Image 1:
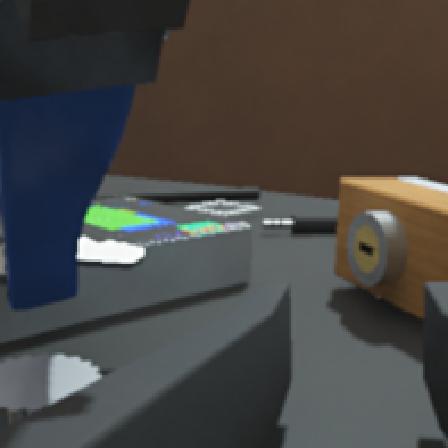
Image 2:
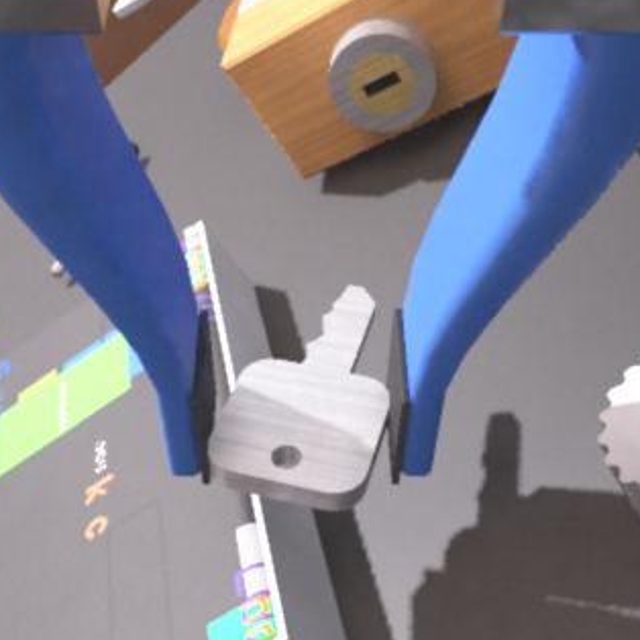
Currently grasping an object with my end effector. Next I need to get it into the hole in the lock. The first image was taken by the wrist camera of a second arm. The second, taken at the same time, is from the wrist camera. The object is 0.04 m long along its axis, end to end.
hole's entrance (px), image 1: [366, 249]
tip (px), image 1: [142, 255]
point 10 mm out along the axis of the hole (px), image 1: [335, 251]
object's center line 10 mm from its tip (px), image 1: [101, 252]
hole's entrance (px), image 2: [381, 84]
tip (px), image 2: [355, 293]
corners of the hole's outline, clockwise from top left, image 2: [361, 87], [395, 70], [402, 81], [368, 98]
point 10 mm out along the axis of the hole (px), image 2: [377, 112]
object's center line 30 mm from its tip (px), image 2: [298, 435]
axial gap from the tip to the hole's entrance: 65.6 mm
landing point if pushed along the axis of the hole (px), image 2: [385, 63]
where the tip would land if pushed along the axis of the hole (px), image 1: [372, 238]

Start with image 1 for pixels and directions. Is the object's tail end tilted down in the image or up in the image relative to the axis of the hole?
up

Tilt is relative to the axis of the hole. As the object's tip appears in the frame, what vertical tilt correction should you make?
Tip tilted up

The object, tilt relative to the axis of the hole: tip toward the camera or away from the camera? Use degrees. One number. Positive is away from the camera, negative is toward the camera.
-4

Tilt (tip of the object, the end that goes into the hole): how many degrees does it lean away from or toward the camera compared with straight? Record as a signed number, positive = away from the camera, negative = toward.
-4°

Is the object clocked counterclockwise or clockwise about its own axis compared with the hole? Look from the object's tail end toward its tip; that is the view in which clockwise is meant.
clockwise

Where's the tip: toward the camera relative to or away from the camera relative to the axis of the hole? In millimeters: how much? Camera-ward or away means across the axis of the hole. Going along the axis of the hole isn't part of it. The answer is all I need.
toward, 3.7 mm

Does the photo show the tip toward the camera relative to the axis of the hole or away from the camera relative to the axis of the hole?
toward

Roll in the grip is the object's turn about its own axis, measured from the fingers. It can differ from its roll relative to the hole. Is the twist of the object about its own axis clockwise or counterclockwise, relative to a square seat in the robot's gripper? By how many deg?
counterclockwise, 1°

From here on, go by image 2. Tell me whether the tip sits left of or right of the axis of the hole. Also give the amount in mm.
right, 0.2 mm
